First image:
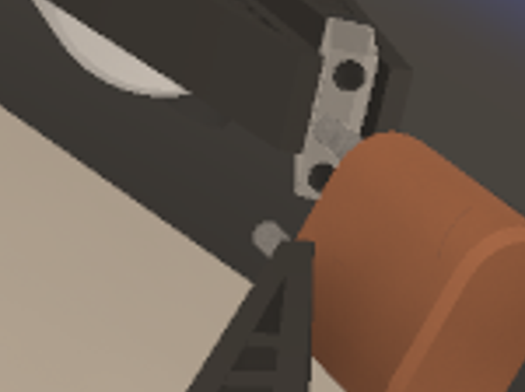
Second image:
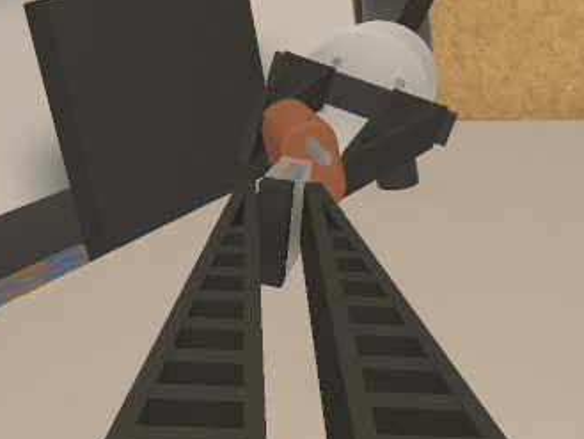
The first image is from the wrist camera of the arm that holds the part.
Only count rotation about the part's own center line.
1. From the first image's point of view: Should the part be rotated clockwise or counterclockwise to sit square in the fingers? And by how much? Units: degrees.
Counterclockwise, 32°
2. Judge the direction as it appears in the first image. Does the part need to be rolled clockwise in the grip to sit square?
No
